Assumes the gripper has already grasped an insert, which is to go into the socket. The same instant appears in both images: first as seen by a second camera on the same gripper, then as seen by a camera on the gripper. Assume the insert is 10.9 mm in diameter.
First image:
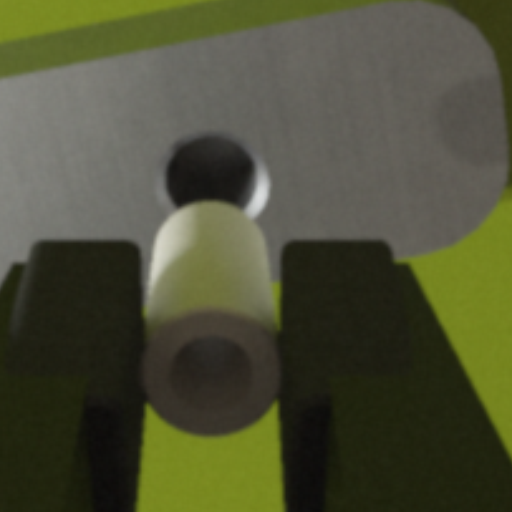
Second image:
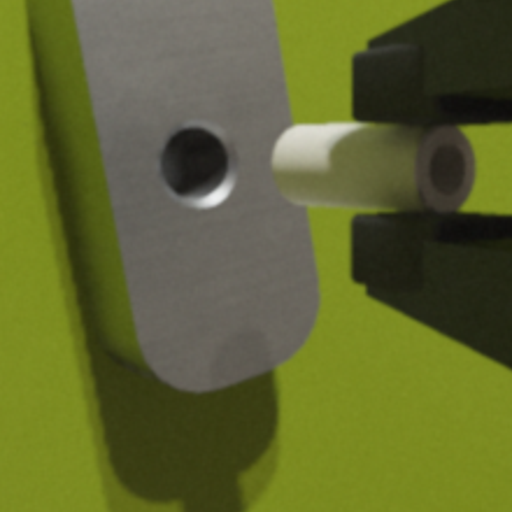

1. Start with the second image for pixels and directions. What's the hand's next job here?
Swing the insert's back end 7.0° towards the camera, pivoting on its tip. Shift the insert 3.0 mm towards the camera. Then push it straight in.
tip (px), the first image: (210,254)
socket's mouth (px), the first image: (211,183)
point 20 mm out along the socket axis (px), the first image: (210,259)
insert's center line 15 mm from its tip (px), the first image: (210,314)
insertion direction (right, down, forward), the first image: [-0.01, -0.40, 0.92]
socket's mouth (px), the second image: (198,163)
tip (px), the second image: (304,165)
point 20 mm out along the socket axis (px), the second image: (265,164)
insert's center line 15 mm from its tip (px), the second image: (379,167)
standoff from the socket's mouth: 25.0 mm
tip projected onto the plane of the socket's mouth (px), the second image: (216,163)
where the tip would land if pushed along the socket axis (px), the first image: (211,160)
